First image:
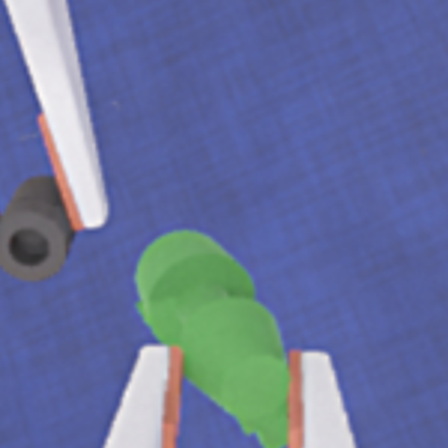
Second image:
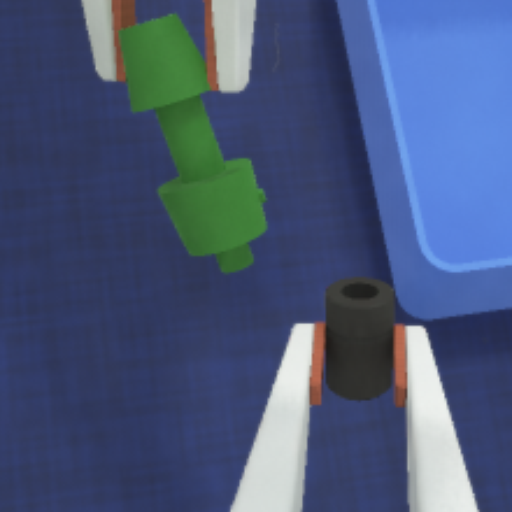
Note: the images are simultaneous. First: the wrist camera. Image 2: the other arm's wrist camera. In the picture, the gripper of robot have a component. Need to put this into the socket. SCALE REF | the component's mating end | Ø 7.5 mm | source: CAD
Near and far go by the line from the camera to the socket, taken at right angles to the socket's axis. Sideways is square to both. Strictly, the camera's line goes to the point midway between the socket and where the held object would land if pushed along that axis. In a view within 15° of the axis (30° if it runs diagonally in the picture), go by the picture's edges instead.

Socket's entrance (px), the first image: (29, 247)
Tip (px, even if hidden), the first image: (173, 260)
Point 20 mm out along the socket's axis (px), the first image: (9, 288)
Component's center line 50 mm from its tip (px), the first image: (250, 378)
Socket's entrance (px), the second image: (360, 291)
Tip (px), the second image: (237, 266)
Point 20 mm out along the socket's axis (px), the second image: (360, 203)
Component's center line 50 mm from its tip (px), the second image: (153, 38)
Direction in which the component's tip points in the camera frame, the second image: [0.27, 0.89, 0.37]
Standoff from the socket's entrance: 1 mm
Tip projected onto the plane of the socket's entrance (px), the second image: (238, 272)
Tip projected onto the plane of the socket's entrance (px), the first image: (173, 257)
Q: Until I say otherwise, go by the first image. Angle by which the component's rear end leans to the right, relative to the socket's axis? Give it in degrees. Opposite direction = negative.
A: 18
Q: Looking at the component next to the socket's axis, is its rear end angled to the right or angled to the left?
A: Right
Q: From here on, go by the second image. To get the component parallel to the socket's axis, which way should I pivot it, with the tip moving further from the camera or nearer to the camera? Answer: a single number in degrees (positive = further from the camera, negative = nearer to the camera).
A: 7
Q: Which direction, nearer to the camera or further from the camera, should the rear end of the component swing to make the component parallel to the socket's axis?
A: Nearer
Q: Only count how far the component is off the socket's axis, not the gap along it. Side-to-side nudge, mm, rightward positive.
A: 26 mm
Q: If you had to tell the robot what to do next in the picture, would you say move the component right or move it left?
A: I'd say move it right.
